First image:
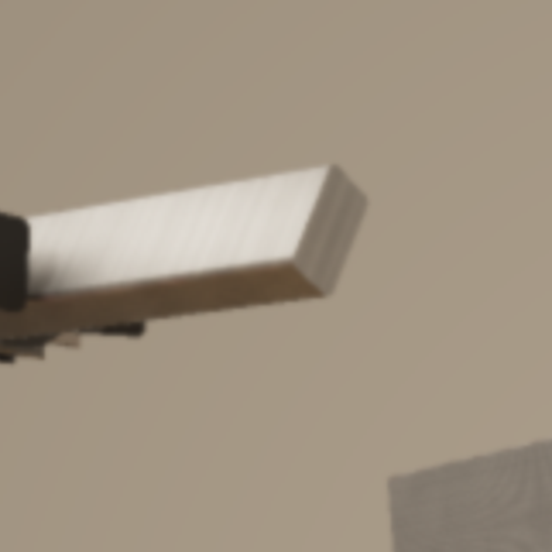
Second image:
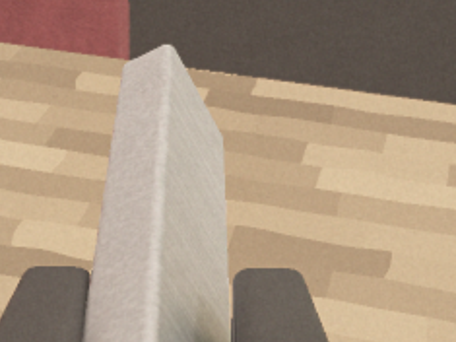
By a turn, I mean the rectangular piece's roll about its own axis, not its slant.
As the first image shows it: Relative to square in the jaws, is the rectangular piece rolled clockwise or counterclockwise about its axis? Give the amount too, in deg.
Clockwise, 27 degrees
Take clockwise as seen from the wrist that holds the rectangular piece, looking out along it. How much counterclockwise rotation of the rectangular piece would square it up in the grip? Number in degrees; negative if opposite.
-27
